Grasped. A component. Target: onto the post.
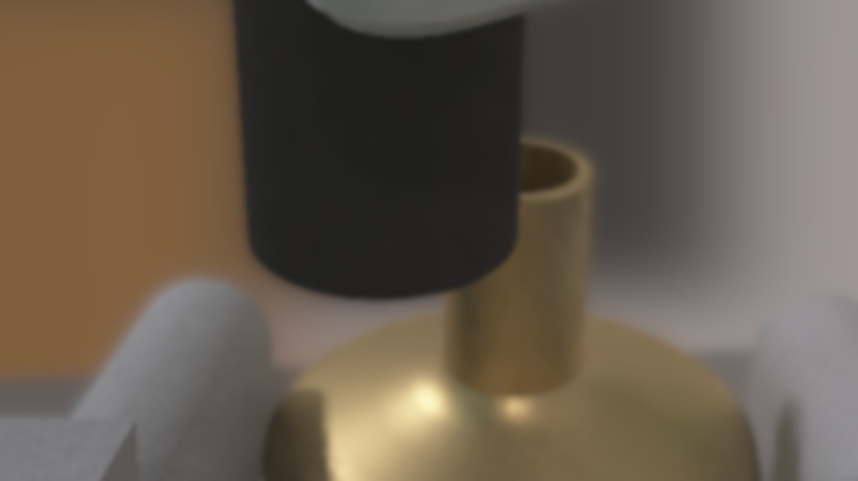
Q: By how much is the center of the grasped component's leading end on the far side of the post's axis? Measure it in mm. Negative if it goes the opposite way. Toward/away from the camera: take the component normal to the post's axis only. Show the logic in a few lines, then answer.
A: Leading end at [383, 235], post at [517, 167]
Gap along the axis ≈ 1.5 mm
Pushed straight on, it lands at [384, 257]
Its miss has a component of 90.5 px towards the camera
Scale that way ≈ 7.18 px/mm
Offset = 90.5 / 7.18 = 12.6 mm
=> -12.6

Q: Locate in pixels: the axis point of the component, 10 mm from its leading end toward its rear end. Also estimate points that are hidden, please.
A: [381, 76]

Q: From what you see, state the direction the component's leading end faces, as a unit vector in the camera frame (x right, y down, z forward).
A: [-0.04, 0.89, 0.46]

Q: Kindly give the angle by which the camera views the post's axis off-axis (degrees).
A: 65 deg

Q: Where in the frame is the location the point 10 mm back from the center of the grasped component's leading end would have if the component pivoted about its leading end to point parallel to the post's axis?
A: [380, 75]

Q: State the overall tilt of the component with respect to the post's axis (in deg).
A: 1 deg
